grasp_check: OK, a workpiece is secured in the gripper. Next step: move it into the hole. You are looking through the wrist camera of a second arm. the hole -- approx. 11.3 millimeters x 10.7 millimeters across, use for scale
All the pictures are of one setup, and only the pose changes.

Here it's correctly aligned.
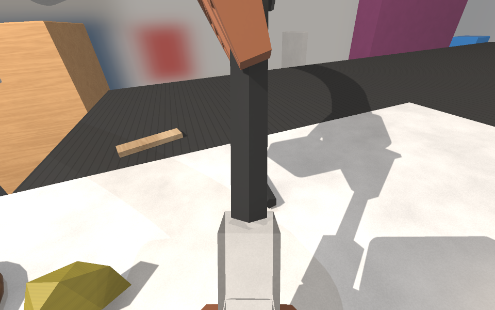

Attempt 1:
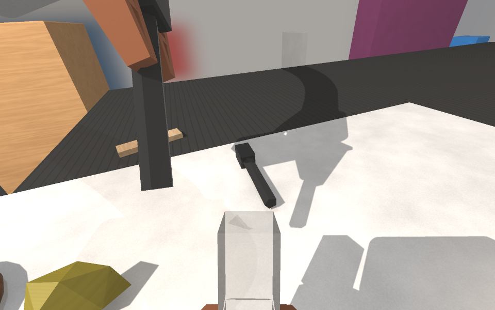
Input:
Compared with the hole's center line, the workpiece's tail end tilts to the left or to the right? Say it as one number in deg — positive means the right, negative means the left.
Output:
-5

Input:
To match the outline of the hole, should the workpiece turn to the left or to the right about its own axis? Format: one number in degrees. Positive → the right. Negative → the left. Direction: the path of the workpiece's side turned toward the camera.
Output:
0

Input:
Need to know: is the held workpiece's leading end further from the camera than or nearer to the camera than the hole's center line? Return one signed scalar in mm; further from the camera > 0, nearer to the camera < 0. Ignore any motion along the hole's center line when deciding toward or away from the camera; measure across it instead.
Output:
14.0

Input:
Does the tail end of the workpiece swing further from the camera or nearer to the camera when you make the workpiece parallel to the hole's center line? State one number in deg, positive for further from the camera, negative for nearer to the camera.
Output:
-13
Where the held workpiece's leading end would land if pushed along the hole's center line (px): (159, 210)

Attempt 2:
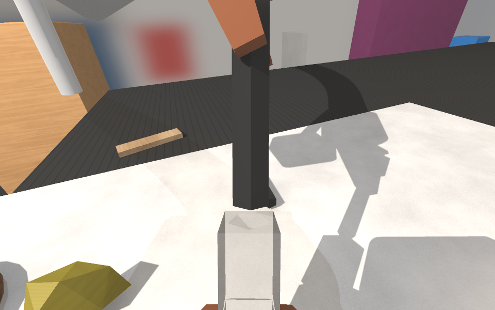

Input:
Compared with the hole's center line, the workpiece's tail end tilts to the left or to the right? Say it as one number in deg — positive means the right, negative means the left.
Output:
0

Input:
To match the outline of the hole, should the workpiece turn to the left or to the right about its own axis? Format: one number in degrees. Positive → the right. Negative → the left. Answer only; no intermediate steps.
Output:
0

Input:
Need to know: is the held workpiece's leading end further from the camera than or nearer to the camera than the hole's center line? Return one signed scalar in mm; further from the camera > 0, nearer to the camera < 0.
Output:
0.3

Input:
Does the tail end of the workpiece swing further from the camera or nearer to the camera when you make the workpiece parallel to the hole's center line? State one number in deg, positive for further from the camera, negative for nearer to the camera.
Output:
0
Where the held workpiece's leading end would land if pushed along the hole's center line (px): (250, 220)

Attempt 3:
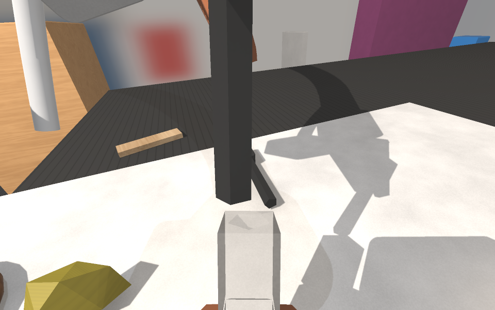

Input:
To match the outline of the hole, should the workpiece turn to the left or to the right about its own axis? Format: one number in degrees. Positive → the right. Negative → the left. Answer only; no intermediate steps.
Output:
8

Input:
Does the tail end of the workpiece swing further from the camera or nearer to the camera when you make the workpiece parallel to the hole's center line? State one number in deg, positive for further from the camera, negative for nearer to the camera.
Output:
10
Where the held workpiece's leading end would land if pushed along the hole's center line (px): (234, 220)

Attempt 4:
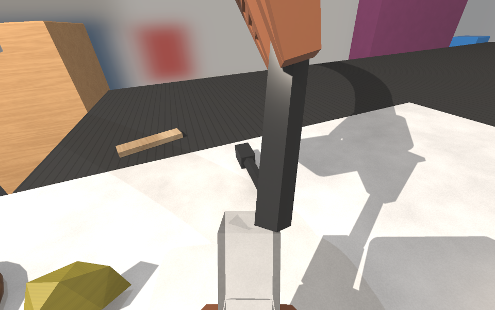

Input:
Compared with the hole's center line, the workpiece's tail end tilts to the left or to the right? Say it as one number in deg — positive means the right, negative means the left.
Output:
5

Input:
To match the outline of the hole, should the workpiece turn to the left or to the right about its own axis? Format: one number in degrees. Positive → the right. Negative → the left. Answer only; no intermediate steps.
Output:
-8

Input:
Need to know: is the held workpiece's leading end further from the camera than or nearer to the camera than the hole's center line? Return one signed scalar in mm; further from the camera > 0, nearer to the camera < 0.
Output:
-2.6

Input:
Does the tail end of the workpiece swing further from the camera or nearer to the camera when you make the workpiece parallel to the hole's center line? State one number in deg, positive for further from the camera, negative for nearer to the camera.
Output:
2
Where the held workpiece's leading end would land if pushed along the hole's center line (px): (271, 225)

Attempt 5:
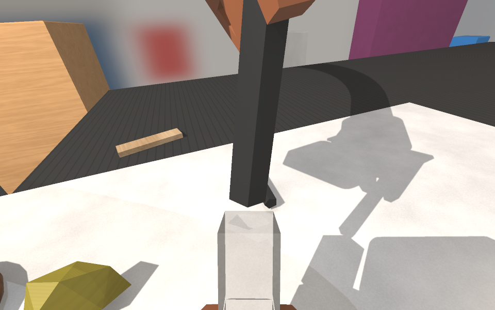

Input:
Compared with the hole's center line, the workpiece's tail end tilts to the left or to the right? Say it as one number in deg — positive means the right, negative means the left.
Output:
5

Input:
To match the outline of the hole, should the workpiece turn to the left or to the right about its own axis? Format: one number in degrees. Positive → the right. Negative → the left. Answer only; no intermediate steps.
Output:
-2

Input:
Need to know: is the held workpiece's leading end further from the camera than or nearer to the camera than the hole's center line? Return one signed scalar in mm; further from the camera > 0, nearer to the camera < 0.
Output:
-0.5

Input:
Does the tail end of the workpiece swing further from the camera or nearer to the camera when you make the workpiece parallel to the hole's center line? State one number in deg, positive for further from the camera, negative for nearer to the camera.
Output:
13
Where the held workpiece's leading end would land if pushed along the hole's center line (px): (247, 221)

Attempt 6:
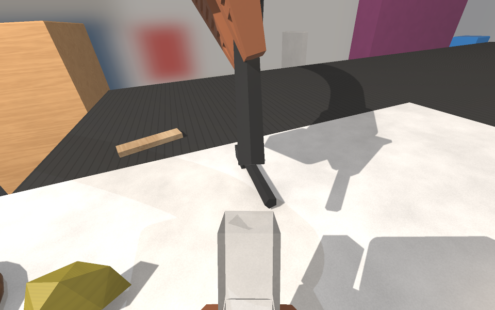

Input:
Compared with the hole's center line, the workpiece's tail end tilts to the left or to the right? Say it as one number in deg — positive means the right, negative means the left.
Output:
-3

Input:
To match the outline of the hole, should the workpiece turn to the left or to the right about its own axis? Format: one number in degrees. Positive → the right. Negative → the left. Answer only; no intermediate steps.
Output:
2

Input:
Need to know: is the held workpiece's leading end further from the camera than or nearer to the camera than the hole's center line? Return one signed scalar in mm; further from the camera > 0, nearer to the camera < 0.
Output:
20.8

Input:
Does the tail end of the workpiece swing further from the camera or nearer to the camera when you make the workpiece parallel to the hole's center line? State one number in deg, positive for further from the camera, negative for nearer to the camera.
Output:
-8
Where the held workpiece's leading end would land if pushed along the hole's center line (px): (251, 199)

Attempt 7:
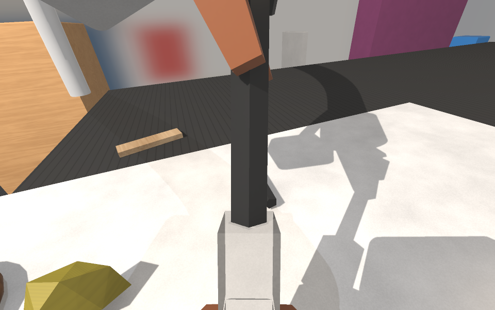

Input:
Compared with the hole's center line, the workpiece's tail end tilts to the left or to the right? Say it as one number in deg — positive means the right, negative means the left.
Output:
0

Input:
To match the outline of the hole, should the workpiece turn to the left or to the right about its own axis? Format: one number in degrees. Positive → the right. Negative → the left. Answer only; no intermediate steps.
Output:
0

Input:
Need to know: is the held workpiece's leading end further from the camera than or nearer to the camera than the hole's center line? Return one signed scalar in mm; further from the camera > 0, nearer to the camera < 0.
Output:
0.1

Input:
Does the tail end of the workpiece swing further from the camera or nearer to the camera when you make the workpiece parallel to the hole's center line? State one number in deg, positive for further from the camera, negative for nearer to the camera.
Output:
0
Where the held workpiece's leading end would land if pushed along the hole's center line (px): (248, 220)
